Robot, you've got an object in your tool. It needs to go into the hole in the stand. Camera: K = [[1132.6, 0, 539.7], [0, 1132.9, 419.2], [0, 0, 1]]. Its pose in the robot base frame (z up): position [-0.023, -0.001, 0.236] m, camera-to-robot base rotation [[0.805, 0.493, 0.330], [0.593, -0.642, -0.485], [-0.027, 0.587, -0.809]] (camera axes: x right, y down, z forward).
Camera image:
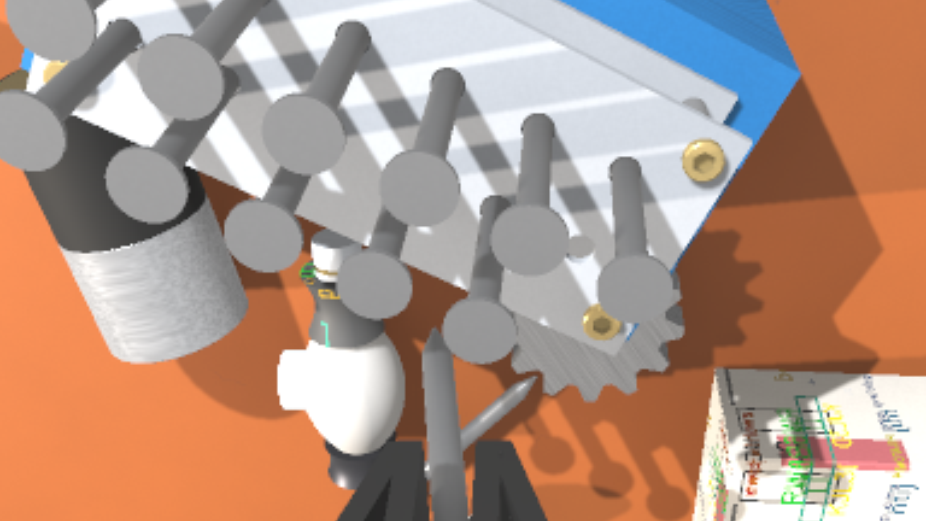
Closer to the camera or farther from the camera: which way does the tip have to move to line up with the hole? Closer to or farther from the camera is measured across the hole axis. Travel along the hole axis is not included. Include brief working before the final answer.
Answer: Tip at (434, 329), hole at (579, 249)
Gap along the axis ≈ 19.9 mm
Pushed straight in, it lands at (447, 265)
Its miss has a component of 30.3 px farther from the camera
Scale that way ≈ 5.46 px/mm
Offset = 30.3 / 5.46 = 5.5 mm
=> Closer
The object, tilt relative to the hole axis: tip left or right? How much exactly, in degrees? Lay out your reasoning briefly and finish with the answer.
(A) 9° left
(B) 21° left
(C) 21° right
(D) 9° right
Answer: Tip at (434, 329)
30 mm back along its center line: (446, 459)
If it were straight, that would be at (410, 450)
The difference has a component of 35.4 px right
At about 7.76 px/mm, that's 35.4 / 7.76 = 4.6 mm
Its tail end leans asin(4.6 / 30) = 9° that way, so its tip points left
=> A
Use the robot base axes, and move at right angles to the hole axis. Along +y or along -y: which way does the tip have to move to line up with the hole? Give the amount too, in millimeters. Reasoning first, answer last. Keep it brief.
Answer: Move right ≈ 21.3 mm, along [0.86, 0.51, 0.00]
Move farther from the camera ≈ -5.5 mm, along [0.51, -0.86, 0.00]
y: 21.3 × 0.51 + -5.5 × -0.86 = 15.6 mm
=> +y, 15.6 mm
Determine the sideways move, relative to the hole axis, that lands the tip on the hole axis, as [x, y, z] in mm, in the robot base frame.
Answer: [15.5, 15.6, 0.0]
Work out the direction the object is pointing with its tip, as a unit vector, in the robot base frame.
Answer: [-0.15, -0.04, -0.99]
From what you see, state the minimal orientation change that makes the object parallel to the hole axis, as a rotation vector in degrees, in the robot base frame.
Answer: [3, -9, 0]
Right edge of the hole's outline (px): (595, 251)
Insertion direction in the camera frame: [0.03, -0.59, 0.81]
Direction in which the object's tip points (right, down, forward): [-0.12, -0.63, 0.77]
